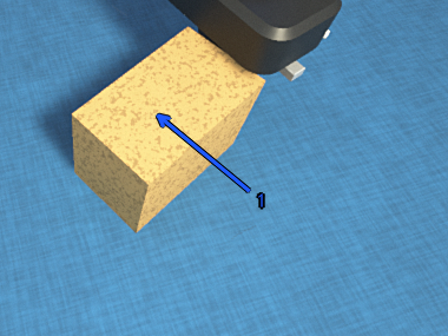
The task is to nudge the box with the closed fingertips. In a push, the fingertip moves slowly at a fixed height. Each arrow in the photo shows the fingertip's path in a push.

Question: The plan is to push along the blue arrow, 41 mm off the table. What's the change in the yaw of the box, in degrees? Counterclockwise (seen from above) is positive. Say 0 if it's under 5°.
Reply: 0
